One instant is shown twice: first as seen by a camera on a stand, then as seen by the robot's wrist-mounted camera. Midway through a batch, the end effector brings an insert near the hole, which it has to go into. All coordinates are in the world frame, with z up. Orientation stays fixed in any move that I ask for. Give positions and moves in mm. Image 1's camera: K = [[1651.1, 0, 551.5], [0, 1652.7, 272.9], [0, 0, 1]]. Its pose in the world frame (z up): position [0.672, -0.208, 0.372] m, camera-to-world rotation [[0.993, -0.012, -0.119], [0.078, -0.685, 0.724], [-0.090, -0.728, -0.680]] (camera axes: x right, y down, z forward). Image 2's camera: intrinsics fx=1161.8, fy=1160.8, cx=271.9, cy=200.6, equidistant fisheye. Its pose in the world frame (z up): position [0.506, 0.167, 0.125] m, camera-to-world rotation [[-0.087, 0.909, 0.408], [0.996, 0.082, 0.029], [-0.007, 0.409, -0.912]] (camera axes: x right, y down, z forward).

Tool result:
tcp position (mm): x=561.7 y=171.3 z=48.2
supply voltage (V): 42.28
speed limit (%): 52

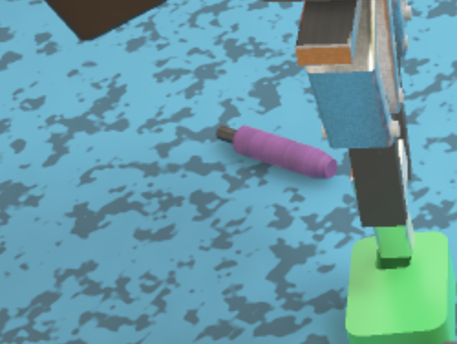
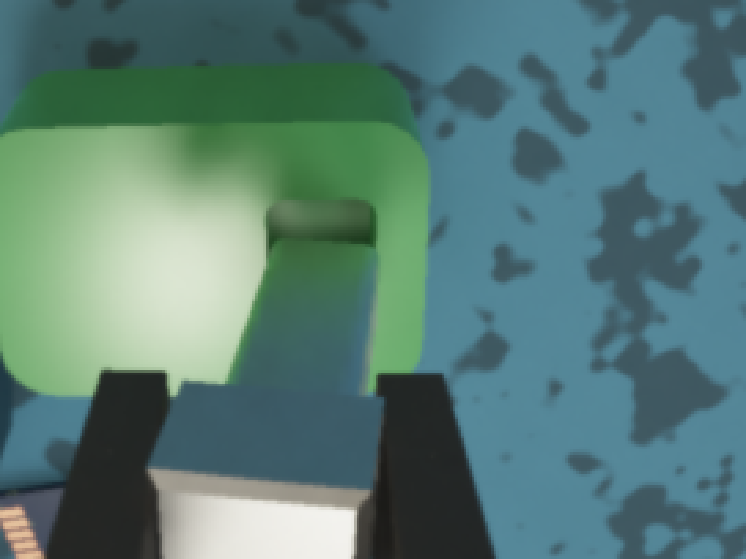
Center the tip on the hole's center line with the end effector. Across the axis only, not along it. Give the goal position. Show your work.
Now at x=561.7 y=171.3 z=48.2
Move by x=-1.9 y=-0.3 z=0.0
x: 561.7 - 1.9 = 559.8
y: 171.3 - 0.3 = 171.0
z: 48.2 + 0.0 = 48.2
So: x=559.8 y=171.0 z=48.2
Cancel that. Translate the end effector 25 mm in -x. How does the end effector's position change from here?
x=-25.0 y=0.0 z=0.0
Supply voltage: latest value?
42.28 V
